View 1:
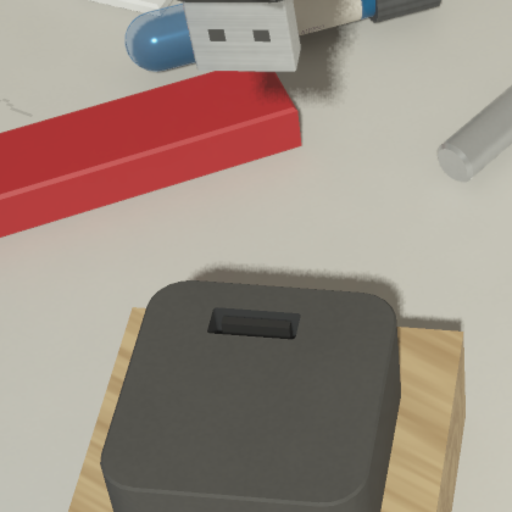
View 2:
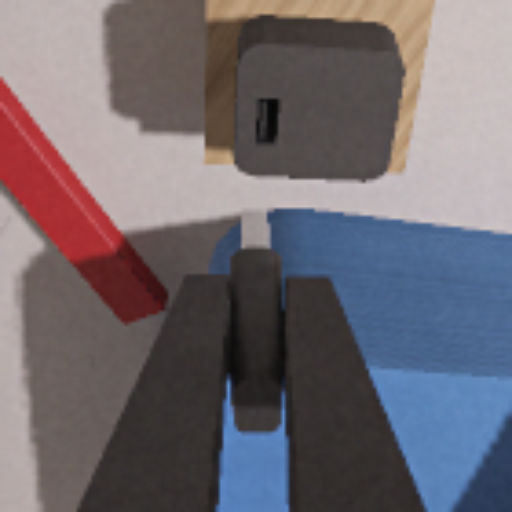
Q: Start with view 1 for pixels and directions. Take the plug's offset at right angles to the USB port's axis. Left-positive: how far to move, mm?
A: 4.3 mm

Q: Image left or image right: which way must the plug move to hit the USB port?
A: Image left

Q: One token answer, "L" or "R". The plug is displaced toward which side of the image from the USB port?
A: R

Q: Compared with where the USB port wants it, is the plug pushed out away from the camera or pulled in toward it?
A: Pushed out

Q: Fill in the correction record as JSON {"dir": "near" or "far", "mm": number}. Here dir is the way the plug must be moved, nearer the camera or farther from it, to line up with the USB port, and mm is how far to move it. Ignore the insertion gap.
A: {"dir": "near", "mm": 1.4}

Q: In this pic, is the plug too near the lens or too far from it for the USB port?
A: Too far

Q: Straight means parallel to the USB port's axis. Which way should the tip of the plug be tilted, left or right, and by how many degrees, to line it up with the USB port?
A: Left, 2 degrees

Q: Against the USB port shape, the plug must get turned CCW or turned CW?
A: CW

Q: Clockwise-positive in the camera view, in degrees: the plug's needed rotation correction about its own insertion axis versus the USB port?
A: 2°
